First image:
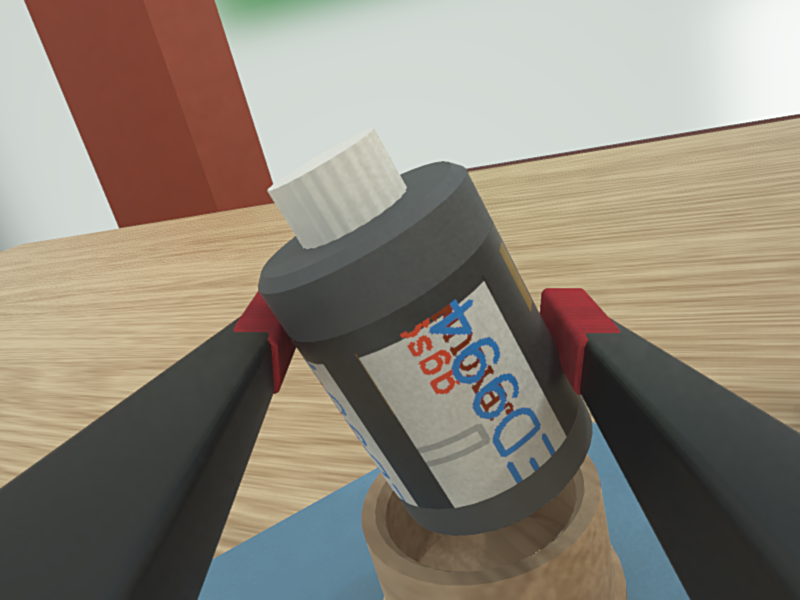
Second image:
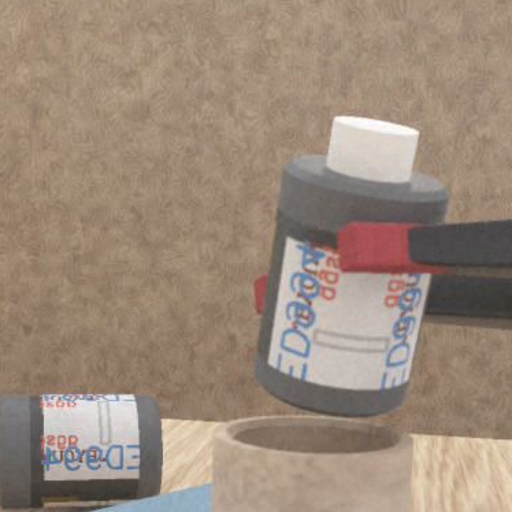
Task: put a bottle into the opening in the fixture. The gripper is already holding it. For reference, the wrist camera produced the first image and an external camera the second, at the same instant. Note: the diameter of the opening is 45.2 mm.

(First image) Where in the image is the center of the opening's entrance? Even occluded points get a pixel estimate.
[476, 490]
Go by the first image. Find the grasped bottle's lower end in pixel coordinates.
[497, 459]
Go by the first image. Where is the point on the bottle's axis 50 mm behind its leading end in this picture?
[384, 267]
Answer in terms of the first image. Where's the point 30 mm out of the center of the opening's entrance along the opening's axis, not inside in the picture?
[448, 379]
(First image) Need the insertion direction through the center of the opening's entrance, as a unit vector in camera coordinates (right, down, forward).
[0.24, 0.91, 0.34]
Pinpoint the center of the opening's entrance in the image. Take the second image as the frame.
[313, 434]
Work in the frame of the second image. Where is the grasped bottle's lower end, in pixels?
[329, 387]
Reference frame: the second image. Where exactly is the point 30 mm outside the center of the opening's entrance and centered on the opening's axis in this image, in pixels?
[318, 326]
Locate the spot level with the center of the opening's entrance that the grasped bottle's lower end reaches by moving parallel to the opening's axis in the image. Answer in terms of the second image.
[327, 428]
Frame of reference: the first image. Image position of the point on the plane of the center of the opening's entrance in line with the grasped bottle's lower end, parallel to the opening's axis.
[507, 503]
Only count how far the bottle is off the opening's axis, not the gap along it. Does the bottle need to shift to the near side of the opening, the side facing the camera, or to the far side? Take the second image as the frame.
near
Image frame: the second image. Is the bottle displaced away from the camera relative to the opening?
Yes
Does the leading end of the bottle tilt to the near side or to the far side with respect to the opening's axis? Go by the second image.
Far side
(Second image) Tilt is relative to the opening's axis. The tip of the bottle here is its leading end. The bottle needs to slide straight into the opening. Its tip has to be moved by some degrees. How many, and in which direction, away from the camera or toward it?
13 degrees, toward the camera.
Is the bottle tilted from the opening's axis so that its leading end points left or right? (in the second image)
Left
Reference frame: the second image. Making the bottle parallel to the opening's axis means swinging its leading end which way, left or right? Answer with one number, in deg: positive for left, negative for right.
-7
